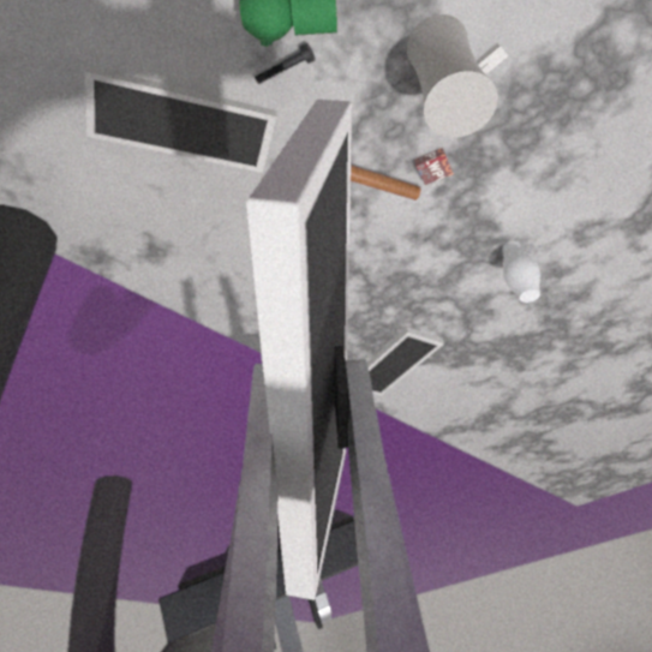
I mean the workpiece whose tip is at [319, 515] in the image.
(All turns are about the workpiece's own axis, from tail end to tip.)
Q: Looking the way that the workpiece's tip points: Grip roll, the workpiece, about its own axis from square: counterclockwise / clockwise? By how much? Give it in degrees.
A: Clockwise, 14.1°

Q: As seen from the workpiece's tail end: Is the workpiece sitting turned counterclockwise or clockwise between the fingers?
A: Clockwise

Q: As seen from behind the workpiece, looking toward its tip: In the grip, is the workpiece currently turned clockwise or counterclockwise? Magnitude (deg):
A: Clockwise, 14.1°

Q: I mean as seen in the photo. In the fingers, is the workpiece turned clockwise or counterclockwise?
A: Clockwise
